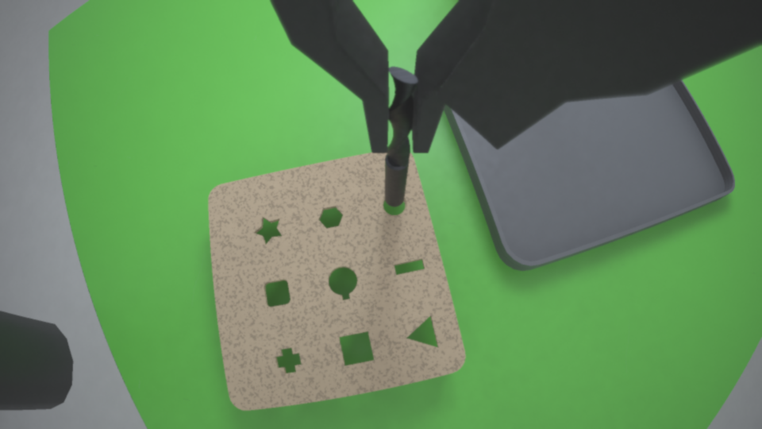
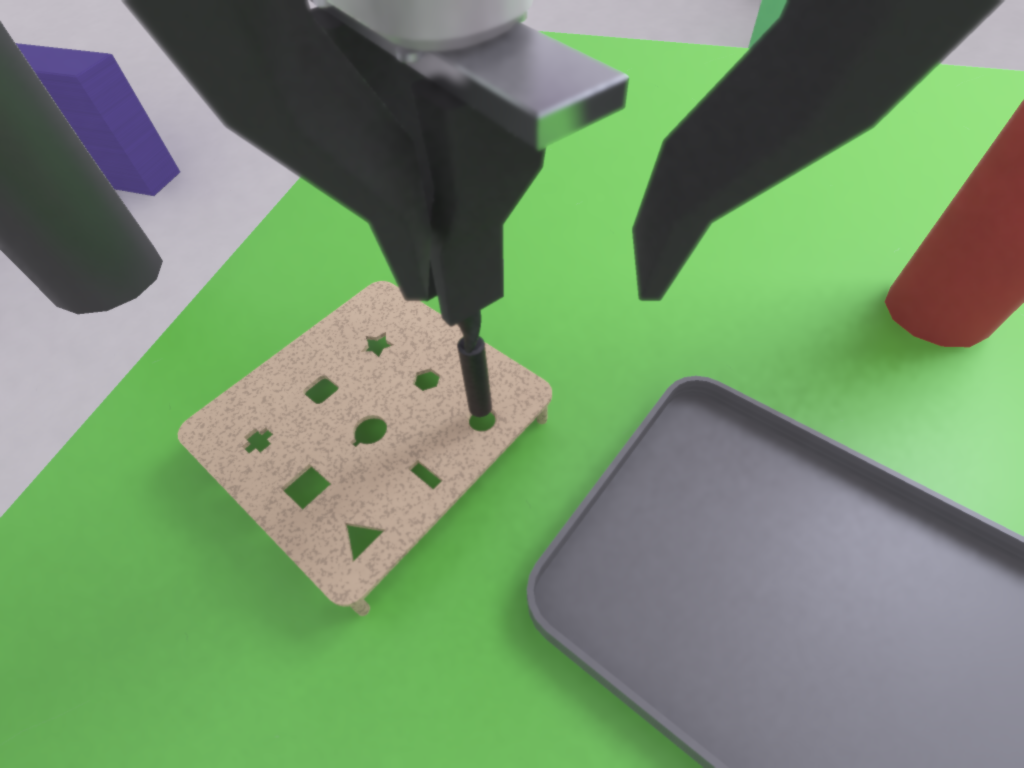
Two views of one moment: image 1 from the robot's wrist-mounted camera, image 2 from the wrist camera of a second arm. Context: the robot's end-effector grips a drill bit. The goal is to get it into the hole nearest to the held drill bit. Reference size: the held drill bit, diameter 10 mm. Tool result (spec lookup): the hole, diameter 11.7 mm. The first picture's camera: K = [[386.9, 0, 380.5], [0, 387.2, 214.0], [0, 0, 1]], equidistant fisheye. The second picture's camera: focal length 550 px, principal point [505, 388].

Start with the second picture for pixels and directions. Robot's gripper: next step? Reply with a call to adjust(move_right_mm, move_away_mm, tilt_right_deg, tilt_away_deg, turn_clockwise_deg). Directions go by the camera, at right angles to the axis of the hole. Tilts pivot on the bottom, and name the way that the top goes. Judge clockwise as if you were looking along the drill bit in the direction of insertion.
adjust(-0.1, -0.3, 0, 0, 0)
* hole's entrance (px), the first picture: [394, 204]
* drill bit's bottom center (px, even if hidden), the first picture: [394, 198]
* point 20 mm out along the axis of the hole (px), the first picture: [395, 188]
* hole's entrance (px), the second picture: [481, 418]
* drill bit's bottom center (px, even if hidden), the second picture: [480, 408]
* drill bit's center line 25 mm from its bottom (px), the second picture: [475, 371]
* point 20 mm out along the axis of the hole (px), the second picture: [477, 391]
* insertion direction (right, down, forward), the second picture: [0.05, 0.58, 0.81]
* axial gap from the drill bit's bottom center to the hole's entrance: 7.4 mm
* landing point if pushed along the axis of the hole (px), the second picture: [482, 418]
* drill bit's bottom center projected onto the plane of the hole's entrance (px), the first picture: [393, 203]
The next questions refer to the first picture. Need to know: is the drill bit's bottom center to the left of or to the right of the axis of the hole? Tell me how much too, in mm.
0.2 mm left
